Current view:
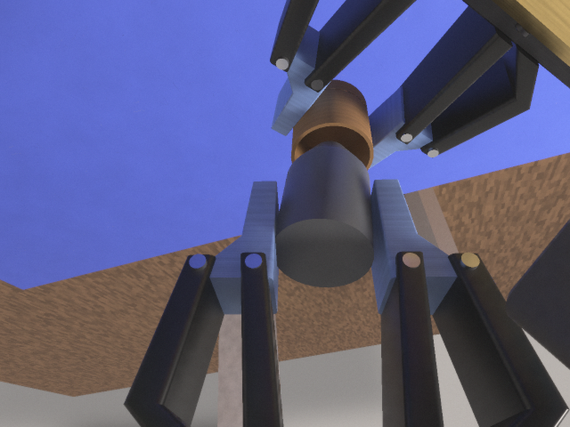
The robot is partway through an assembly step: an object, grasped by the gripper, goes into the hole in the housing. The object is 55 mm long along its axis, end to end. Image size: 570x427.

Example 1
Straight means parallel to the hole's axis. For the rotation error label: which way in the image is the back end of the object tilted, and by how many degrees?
Left, 3°
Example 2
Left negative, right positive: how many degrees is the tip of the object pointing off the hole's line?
3°
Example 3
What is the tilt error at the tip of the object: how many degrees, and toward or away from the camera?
6° away from the camera
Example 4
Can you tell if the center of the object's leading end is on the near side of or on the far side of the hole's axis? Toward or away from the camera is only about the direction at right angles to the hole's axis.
near side
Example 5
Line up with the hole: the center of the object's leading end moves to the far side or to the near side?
far side
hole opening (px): (331, 157)
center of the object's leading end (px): (329, 156)
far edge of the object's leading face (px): (329, 170)
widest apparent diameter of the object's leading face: 35 px
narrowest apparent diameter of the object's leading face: 29 px
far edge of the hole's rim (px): (332, 184)
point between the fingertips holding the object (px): (323, 204)
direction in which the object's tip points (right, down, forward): [0.13, -0.68, 0.72]
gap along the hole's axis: 3.3 mm
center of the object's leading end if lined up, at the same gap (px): (332, 162)
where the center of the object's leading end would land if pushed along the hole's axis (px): (329, 151)
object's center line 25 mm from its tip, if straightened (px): (330, 200)
